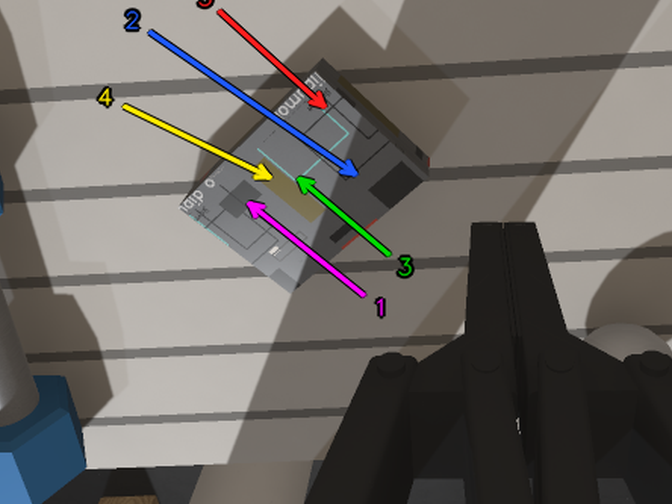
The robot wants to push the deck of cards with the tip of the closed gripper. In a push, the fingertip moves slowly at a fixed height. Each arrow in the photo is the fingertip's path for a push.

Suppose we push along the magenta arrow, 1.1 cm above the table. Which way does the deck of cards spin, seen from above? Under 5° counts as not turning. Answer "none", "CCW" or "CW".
CW
